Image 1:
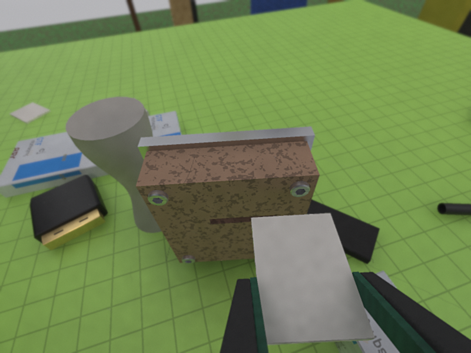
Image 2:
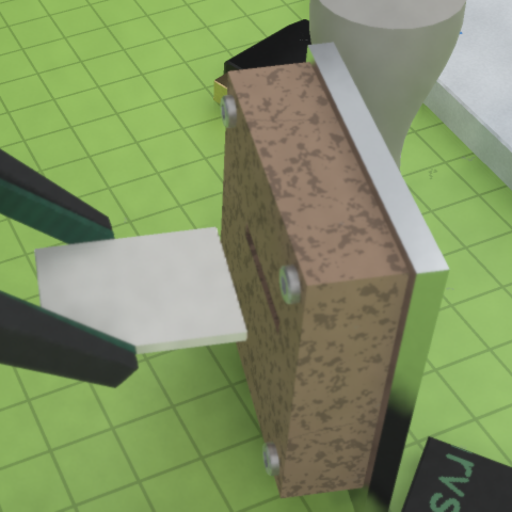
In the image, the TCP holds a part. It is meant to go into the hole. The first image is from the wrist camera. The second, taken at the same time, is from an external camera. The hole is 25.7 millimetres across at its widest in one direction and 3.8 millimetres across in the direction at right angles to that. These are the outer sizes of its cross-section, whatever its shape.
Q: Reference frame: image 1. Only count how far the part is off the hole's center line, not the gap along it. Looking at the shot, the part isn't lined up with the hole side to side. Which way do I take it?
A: Left
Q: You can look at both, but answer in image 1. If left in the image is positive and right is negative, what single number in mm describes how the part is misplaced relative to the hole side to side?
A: -15.9 mm
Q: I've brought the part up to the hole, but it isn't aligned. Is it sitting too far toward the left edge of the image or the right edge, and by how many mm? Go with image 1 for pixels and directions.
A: The right edge, 15.9 mm
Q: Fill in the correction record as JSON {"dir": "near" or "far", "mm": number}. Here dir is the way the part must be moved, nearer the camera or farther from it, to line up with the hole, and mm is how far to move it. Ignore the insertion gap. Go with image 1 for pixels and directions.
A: {"dir": "far", "mm": 13.6}
